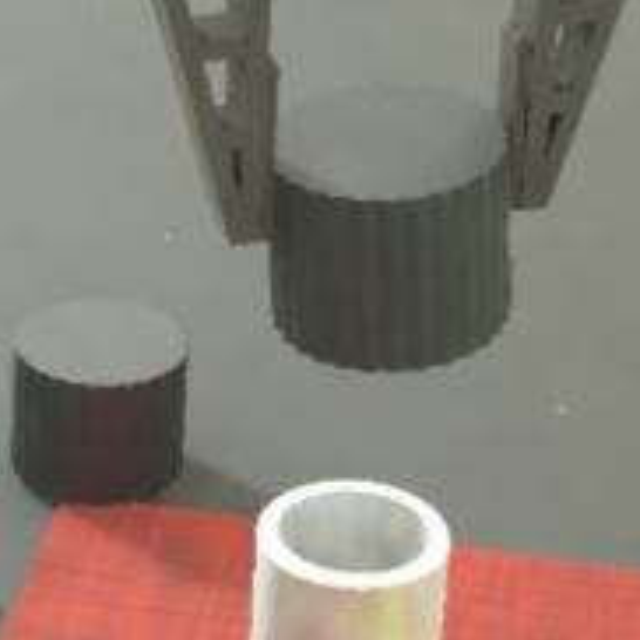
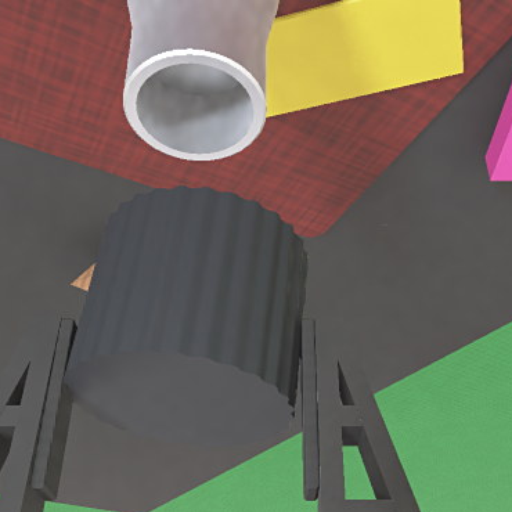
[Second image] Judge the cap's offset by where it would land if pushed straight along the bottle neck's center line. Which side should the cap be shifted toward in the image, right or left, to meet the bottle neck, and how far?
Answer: Left, 3.8 mm
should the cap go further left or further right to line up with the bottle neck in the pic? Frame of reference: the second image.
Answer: further left
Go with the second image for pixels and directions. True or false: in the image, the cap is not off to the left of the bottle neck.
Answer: True
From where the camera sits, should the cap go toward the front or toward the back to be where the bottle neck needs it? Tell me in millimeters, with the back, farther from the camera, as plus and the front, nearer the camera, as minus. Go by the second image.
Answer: +2.6 mm
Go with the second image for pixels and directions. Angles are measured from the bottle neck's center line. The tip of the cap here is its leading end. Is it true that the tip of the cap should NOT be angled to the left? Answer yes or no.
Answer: no
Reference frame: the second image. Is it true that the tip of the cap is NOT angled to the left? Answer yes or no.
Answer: yes
